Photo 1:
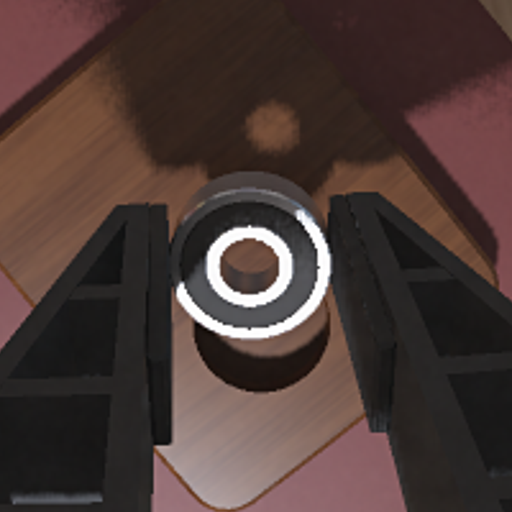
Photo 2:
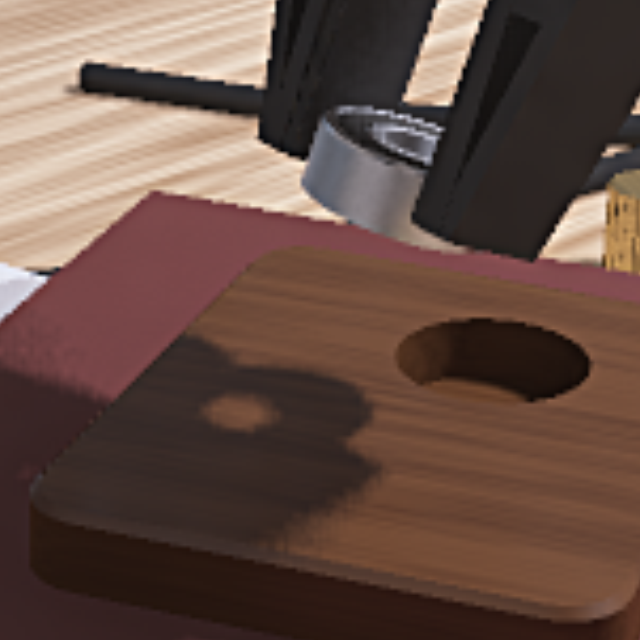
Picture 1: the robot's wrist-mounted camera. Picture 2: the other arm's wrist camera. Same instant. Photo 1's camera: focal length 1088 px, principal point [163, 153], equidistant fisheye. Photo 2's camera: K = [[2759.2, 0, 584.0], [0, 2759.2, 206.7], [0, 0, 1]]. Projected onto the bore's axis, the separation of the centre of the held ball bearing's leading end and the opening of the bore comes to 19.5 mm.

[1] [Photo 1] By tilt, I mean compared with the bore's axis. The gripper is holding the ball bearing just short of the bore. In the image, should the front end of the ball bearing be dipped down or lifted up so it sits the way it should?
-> down
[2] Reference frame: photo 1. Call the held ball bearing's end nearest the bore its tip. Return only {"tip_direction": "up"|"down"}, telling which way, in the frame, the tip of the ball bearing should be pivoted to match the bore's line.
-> {"tip_direction": "down"}
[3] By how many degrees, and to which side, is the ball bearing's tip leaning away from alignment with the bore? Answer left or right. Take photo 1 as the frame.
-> 3 degrees, right
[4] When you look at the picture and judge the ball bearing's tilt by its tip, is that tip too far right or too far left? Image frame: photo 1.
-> The tip is too far right.
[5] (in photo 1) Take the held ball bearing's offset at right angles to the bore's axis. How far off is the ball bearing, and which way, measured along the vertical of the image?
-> 13.5 mm toward the top
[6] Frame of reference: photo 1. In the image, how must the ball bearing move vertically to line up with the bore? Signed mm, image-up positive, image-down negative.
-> -13.5 mm
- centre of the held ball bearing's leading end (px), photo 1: [251, 245]
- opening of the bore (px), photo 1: [261, 325]
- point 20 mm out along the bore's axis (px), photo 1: [267, 353]
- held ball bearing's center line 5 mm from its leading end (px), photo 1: [249, 261]
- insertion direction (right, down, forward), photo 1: [0.05, -0.02, 1.00]
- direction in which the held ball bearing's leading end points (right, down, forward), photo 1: [0.11, -0.30, 0.95]
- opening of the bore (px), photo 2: [493, 359]
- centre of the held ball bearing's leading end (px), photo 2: [398, 210]
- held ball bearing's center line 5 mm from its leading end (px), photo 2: [415, 162]
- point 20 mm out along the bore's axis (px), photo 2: [505, 175]
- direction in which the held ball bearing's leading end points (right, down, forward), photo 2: [-0.33, 0.91, 0.25]
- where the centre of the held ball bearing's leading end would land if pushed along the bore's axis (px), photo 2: [389, 395]
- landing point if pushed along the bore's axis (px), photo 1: [247, 231]
